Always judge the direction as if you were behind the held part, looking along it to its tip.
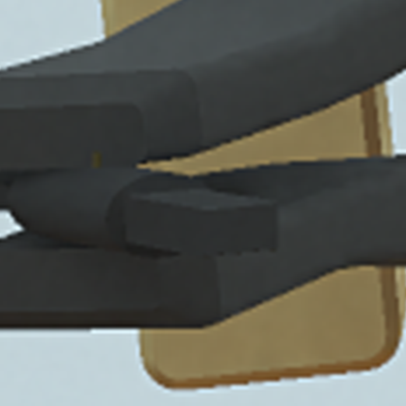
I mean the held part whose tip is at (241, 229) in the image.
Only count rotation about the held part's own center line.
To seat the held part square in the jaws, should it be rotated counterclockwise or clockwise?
Clockwise
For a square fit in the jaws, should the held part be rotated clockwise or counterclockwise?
Clockwise
